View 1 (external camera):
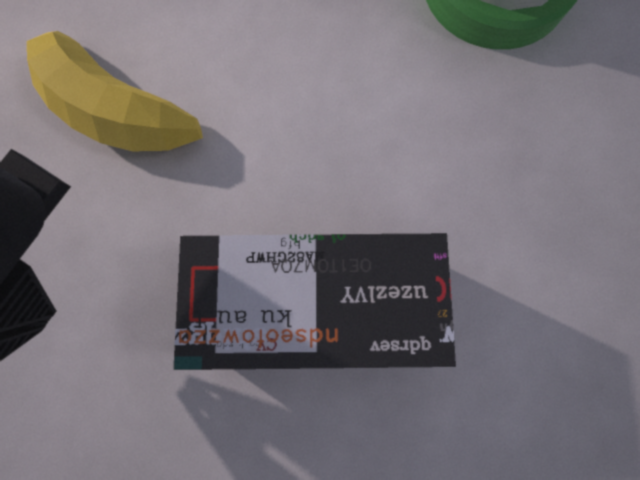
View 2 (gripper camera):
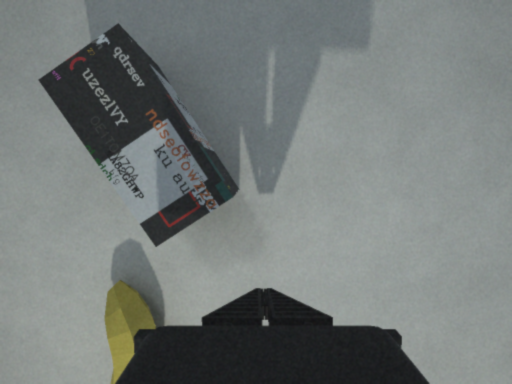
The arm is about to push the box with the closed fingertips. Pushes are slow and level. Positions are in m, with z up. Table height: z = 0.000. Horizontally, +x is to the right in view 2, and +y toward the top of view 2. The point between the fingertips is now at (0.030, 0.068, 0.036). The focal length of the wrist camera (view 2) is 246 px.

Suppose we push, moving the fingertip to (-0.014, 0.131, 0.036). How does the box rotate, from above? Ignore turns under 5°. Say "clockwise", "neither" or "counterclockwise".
neither
